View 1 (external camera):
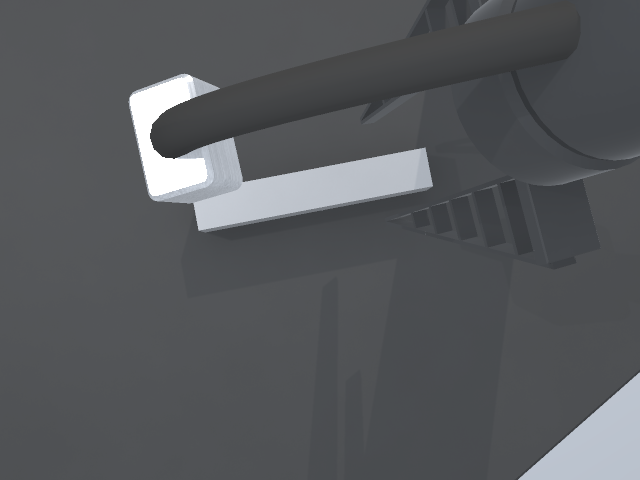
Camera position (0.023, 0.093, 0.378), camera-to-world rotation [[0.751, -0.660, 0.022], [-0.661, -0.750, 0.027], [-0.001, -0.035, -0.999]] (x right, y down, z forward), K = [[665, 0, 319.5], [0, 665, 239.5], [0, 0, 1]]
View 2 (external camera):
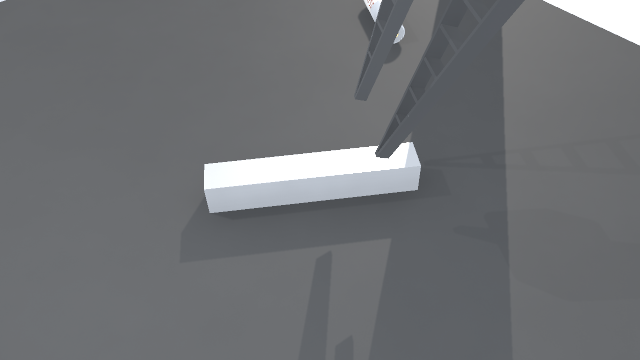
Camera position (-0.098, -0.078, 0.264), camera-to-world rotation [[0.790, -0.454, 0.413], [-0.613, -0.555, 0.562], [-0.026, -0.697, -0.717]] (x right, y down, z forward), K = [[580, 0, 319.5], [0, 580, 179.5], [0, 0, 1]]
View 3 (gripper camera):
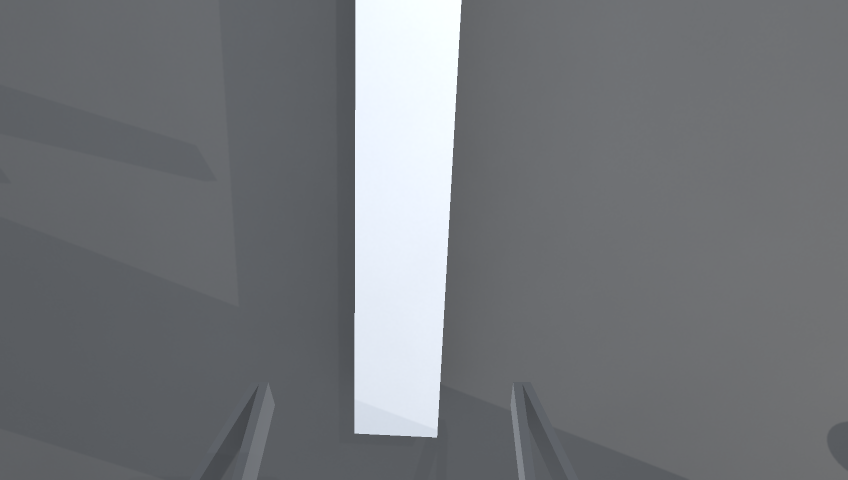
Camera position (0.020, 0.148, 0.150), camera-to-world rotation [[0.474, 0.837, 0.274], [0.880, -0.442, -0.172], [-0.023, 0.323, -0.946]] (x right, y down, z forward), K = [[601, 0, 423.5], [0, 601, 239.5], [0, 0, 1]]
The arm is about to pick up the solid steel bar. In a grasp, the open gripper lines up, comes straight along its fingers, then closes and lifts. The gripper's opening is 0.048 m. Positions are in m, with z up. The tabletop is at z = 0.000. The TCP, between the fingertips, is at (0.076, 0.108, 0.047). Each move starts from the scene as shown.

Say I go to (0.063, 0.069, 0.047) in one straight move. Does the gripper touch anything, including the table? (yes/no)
no

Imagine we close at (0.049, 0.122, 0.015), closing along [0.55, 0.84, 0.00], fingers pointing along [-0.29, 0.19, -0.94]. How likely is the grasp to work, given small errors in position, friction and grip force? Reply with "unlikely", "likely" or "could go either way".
likely

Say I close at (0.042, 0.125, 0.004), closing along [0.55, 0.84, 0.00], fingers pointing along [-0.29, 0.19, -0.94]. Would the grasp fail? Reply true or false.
false

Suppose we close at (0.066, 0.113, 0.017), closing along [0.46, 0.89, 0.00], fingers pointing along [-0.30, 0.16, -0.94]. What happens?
It's held firmly, and lifts cleanly.
